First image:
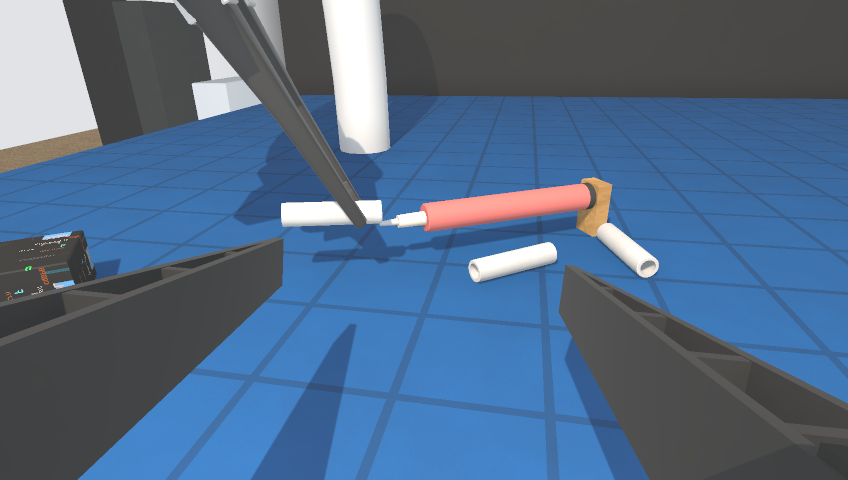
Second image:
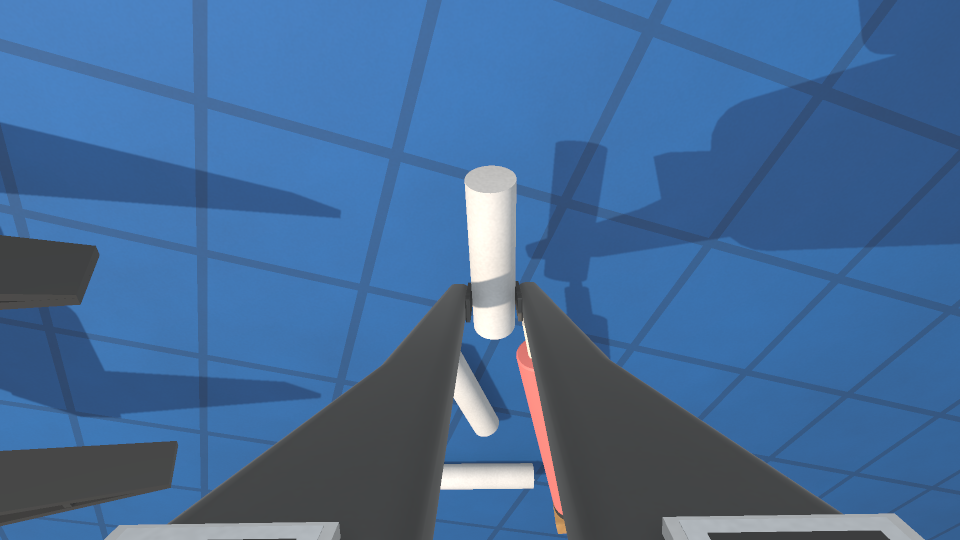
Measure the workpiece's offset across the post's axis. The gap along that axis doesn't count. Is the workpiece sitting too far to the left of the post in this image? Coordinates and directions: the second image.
Yes
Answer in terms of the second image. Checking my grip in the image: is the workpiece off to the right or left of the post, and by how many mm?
Left, 11.1 mm
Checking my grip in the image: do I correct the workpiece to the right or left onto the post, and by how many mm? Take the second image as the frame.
Right, 11.1 mm
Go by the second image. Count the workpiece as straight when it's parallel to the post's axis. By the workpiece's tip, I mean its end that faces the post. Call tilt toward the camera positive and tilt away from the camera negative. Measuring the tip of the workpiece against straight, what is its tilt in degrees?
-3°
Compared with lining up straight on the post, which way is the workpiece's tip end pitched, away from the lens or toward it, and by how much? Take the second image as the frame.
Away from the lens, 3°
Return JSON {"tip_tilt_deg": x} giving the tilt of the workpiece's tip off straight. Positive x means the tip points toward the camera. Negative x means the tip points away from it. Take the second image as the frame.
{"tip_tilt_deg": -3}
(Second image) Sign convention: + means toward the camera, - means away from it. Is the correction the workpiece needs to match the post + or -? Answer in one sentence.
The correction is -.
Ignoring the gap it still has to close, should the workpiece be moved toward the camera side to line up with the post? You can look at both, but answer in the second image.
No
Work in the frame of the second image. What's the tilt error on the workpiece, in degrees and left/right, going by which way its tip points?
10° left
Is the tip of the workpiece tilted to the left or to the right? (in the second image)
The tip is tilted to the left.
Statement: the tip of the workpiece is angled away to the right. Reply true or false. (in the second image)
false
